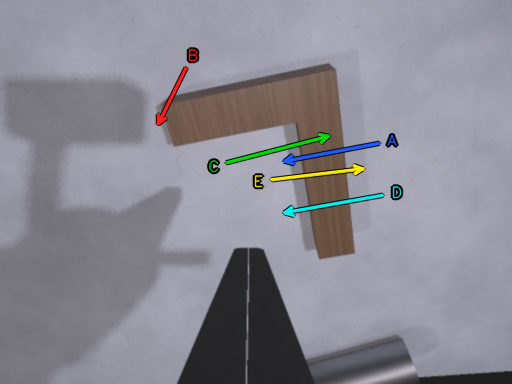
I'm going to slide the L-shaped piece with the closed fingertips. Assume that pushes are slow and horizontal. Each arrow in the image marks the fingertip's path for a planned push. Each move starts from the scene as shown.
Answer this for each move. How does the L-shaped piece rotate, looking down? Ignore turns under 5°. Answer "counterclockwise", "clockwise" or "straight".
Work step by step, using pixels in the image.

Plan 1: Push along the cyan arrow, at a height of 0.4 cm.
Center of mass: [290, 147]
Path: [382, 195] to [284, 212]
Looking along the push, its line passes 4.9 cm left of the center of mass.
Pushing on the left turns it clockwise.
Answer: clockwise

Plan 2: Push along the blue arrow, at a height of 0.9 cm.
Center of mass: [290, 147]
Path: [379, 143] to [284, 161]
Looking along the push, its line passes 0.9 cm left of the center of mass.
Pushing on the left turns it clockwise.
Answer: clockwise
